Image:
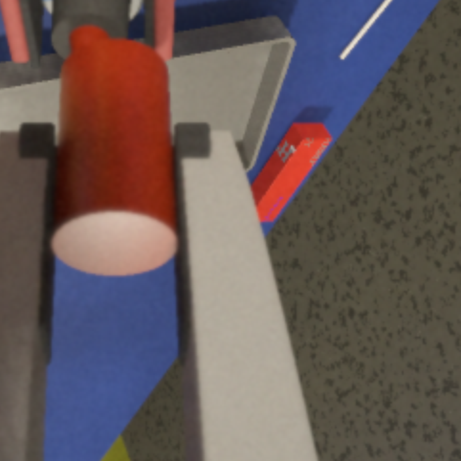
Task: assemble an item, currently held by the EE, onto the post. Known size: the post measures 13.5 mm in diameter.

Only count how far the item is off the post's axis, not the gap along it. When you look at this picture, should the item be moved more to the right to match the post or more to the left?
left
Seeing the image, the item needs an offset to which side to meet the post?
The left
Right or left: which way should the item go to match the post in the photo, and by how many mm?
Left, 4 mm
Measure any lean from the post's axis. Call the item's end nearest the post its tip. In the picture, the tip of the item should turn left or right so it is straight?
right
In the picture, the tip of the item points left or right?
left
